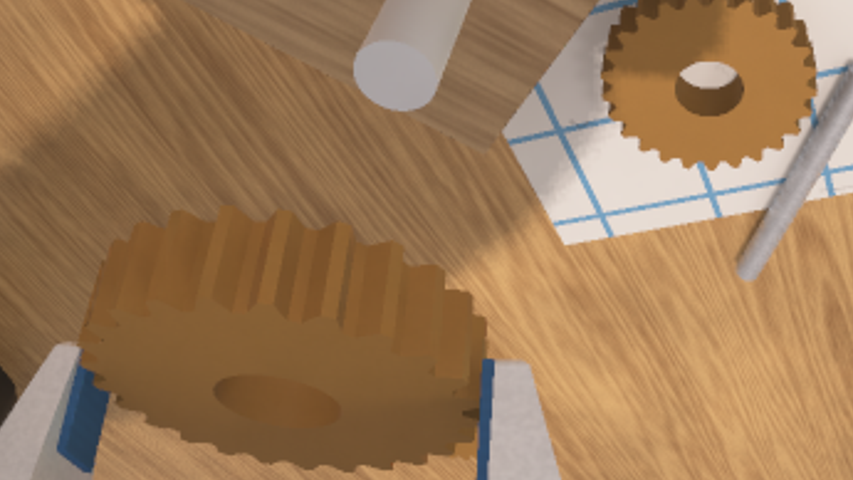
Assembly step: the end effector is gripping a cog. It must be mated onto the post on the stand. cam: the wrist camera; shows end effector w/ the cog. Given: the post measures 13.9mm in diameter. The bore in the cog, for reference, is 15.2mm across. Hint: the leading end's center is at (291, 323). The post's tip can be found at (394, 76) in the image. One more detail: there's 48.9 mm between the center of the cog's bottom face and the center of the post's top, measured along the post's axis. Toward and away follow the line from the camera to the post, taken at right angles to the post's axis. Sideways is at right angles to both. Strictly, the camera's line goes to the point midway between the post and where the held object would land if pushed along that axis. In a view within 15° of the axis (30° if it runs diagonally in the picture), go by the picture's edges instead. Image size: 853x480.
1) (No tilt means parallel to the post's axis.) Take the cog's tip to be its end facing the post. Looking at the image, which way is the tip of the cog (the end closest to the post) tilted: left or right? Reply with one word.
left
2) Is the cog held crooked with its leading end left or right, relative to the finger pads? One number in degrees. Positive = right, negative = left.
0
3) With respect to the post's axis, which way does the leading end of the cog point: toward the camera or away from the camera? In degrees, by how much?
5° toward
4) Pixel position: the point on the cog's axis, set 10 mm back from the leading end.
(278, 399)
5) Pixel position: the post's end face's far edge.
(381, 106)
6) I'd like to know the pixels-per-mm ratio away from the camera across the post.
4.8
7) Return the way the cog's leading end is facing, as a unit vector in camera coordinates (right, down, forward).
[0.00, -0.80, 0.61]
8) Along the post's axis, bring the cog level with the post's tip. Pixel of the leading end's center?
(394, 77)
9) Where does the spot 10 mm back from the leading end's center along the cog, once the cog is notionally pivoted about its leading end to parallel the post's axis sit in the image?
(264, 391)
